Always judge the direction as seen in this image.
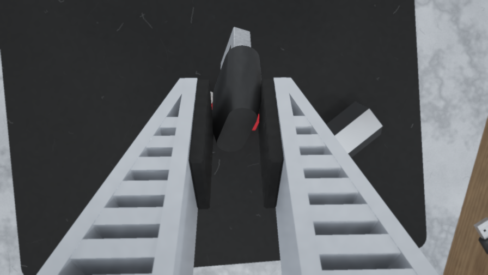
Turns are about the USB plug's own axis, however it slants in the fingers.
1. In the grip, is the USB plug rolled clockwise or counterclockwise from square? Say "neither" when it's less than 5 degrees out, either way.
Clockwise
